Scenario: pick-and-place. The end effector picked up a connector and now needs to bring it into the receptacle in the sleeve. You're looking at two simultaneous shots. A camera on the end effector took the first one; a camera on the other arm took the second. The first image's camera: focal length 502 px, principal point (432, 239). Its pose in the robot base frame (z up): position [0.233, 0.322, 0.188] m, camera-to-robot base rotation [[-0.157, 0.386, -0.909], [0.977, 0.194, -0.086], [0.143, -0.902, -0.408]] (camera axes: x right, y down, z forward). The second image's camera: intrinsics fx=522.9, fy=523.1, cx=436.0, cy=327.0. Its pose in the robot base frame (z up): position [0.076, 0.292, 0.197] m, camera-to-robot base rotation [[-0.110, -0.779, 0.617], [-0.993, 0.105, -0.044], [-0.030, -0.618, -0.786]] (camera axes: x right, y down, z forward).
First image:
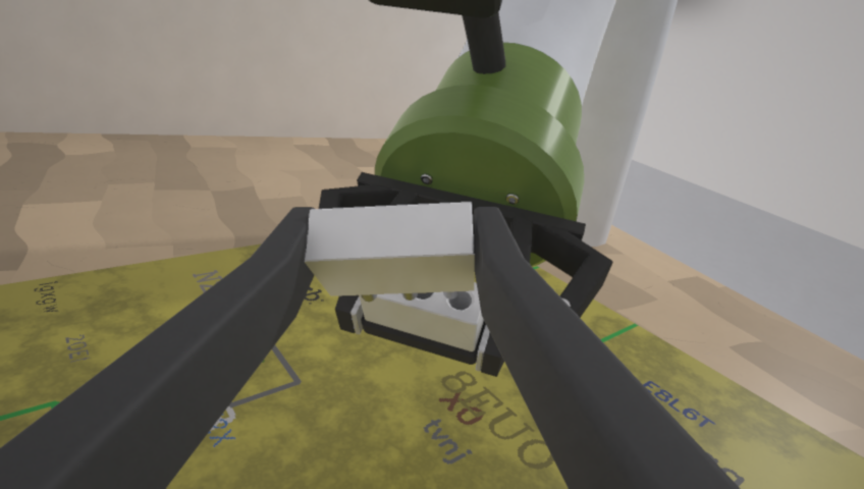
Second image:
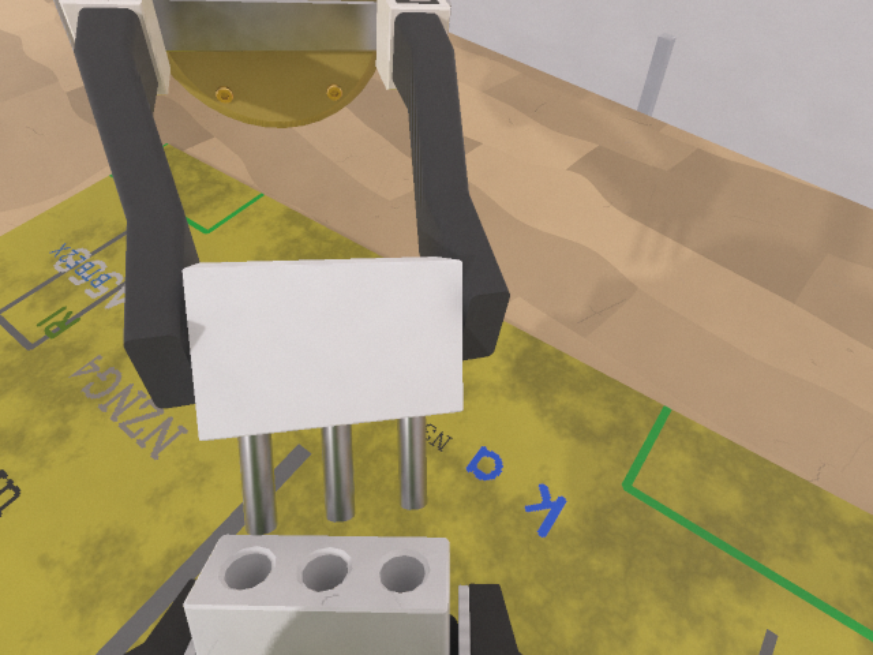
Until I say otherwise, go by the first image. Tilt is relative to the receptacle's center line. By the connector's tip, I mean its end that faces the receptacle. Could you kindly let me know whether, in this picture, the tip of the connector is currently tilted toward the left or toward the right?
The tip is tilted toward the right.
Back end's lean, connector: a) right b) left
b
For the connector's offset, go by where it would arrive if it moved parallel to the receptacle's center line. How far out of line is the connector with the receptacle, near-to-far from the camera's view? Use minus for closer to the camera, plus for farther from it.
-5 mm
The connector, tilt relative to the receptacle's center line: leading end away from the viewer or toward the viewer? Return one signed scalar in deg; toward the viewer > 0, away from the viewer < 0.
-11.1
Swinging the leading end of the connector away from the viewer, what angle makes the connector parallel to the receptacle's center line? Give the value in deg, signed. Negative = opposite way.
-11.1
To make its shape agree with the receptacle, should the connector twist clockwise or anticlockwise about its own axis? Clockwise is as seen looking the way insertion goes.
Clockwise
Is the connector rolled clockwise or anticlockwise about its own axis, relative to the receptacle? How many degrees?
Anticlockwise, 18.5 deg
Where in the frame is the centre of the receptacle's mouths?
(422, 288)
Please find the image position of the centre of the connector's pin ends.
(410, 292)
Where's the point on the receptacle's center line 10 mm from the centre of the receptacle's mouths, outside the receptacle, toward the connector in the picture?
(421, 270)
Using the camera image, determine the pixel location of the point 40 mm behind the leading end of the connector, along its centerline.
(388, 231)
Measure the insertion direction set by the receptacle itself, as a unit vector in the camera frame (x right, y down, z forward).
[0.02, 0.61, 0.79]
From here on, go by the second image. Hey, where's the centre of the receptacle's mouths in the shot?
(324, 568)
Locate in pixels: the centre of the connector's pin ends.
(340, 514)
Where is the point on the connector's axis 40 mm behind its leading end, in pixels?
(328, 262)
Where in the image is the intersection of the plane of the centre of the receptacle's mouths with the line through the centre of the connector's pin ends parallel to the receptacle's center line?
(343, 540)
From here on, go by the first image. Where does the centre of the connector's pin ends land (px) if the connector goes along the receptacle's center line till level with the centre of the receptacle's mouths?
(411, 302)
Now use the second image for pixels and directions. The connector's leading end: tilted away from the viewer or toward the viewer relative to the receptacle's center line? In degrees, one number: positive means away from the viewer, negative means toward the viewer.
-11.5
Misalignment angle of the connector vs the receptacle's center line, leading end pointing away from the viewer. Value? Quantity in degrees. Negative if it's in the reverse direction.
-11.5
